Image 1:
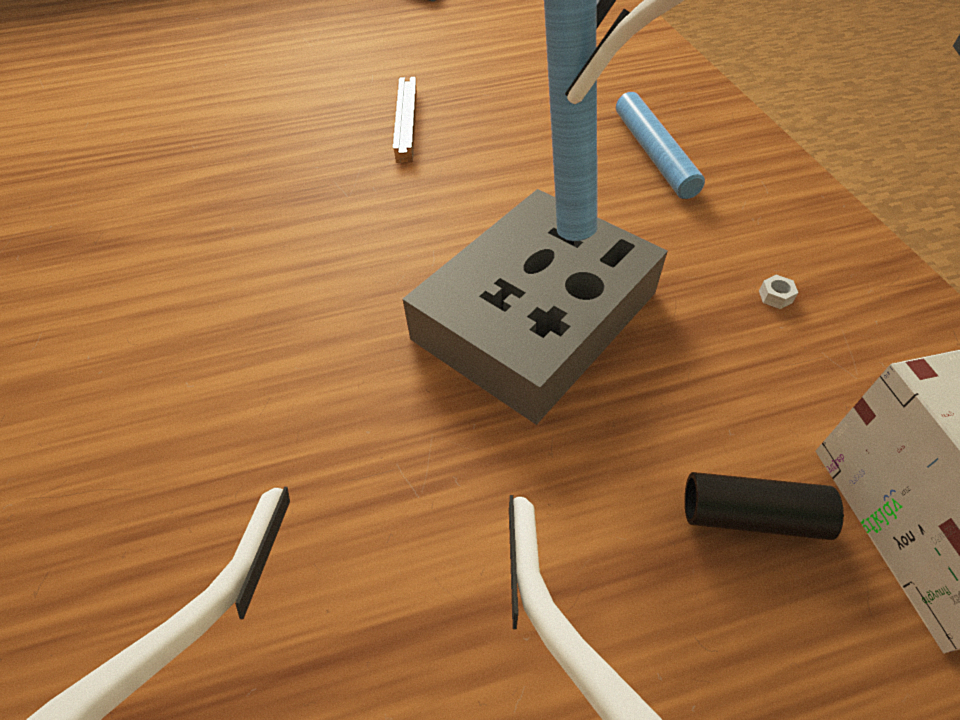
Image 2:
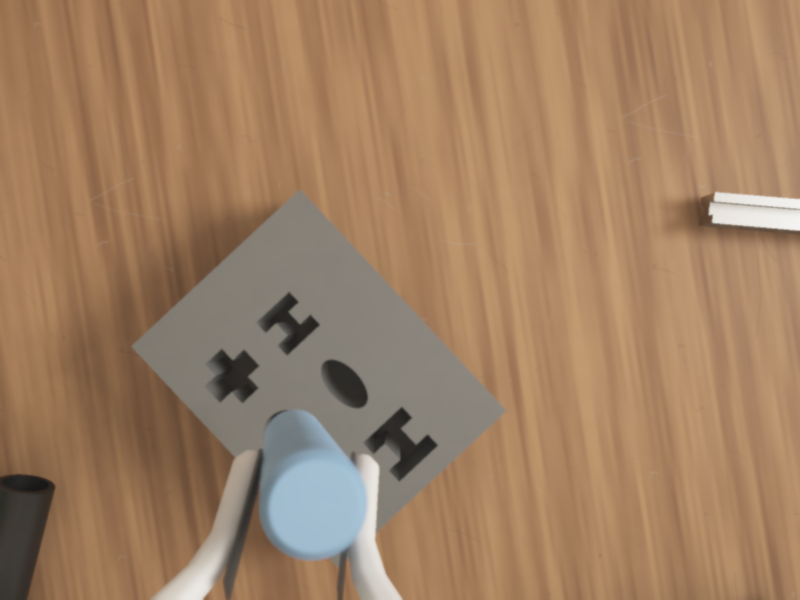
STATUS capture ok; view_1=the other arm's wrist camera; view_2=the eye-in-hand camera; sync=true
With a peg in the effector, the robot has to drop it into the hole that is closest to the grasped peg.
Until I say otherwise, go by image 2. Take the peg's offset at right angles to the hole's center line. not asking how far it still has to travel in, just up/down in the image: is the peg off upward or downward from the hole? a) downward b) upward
b

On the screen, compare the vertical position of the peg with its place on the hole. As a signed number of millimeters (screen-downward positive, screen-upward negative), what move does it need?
+4 mm

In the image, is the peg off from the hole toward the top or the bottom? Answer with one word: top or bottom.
top

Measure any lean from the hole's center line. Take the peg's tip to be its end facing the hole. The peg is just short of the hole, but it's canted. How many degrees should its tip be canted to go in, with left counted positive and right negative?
-10°

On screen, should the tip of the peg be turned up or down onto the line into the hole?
up

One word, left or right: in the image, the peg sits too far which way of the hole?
right

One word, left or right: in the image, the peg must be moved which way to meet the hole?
left

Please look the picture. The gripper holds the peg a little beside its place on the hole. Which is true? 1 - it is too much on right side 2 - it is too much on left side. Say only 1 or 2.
1
